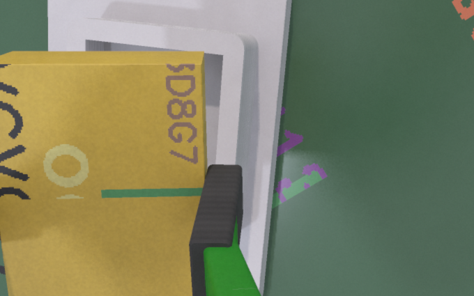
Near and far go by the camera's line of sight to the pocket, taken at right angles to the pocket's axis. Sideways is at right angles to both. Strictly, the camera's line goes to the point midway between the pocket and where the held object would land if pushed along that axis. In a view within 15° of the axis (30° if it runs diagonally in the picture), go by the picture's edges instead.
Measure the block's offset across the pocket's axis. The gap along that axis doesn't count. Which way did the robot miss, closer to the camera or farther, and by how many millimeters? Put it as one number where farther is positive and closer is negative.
-12.5 mm
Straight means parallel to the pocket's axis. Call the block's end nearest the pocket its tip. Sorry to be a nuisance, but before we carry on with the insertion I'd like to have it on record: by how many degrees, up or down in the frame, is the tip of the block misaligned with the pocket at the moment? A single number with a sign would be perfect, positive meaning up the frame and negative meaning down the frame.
+10°
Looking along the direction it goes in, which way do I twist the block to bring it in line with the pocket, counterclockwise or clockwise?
Twist it 5° clockwise.
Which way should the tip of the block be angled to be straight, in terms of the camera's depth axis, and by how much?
Toward the camera, 13°
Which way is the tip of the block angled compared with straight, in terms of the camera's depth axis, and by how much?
Away from the camera, 13°
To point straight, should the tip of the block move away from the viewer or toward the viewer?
toward
